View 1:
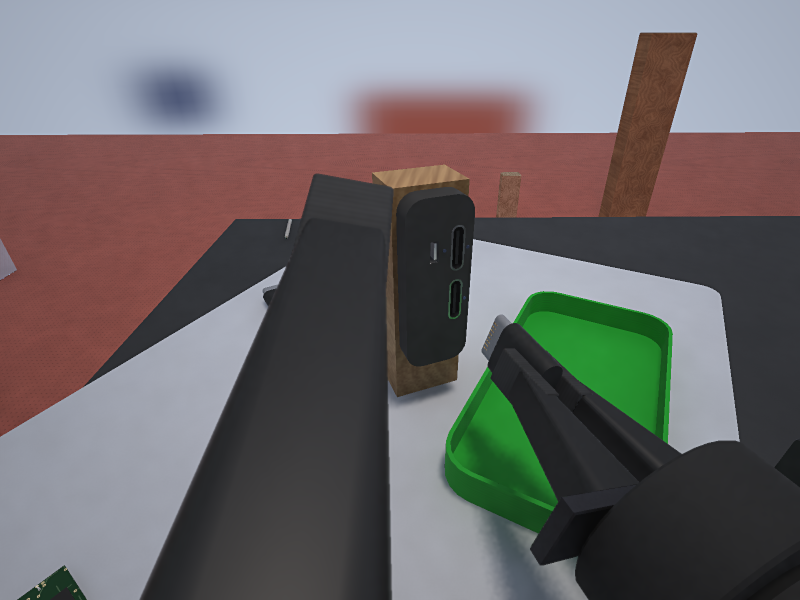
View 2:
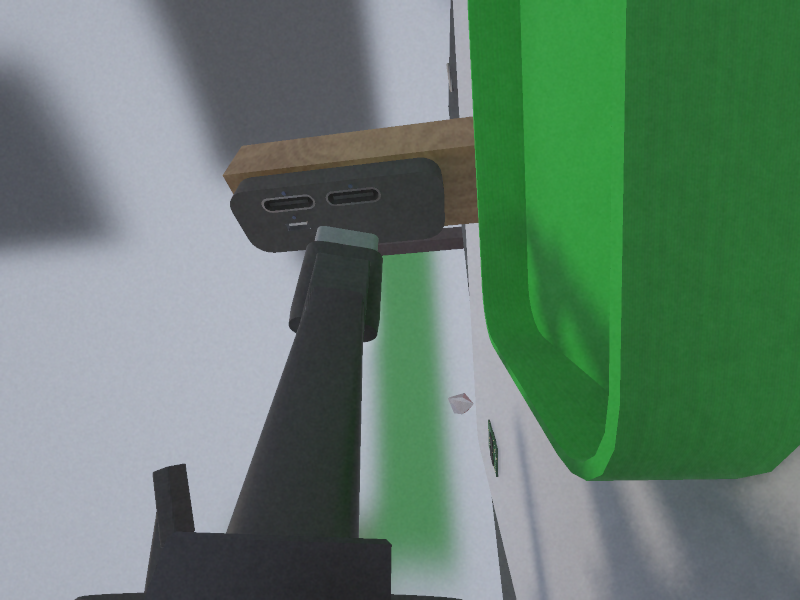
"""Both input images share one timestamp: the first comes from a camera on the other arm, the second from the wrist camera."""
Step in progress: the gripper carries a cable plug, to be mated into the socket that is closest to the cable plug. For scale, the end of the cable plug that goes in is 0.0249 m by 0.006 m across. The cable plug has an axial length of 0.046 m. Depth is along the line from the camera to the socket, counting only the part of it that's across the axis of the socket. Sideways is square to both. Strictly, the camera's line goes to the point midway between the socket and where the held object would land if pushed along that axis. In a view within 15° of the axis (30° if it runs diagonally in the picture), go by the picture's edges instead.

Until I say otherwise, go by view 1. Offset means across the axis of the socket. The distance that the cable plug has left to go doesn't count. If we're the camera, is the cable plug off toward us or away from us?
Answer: away from us
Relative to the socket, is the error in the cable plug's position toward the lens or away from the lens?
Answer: Away from the lens
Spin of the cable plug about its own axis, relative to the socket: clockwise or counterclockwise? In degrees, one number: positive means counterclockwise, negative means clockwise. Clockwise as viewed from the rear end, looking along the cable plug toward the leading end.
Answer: -19
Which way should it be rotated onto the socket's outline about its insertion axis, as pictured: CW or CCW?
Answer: CCW
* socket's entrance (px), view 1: [455, 299]
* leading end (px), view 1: [492, 334]
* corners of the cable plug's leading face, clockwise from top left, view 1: [496, 313], [506, 314], [488, 353], [479, 352]
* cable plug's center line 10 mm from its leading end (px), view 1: [502, 345]
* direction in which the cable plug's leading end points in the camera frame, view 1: [-0.35, -0.49, 0.80]
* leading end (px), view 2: [348, 235]
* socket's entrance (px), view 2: [353, 196]
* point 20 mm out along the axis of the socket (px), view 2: [348, 222]
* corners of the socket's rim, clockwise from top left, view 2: [326, 193], [377, 188], [379, 199], [330, 204]
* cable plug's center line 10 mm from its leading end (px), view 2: [345, 252]
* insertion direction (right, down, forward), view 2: [0.01, -0.76, 0.65]
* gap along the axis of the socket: 35.1 mm
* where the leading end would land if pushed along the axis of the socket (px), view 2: [356, 187]
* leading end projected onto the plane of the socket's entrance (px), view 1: [462, 301]
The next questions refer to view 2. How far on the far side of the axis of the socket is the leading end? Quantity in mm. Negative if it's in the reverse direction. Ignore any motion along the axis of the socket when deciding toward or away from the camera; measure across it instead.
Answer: -5.4
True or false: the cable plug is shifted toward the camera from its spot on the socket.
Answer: True
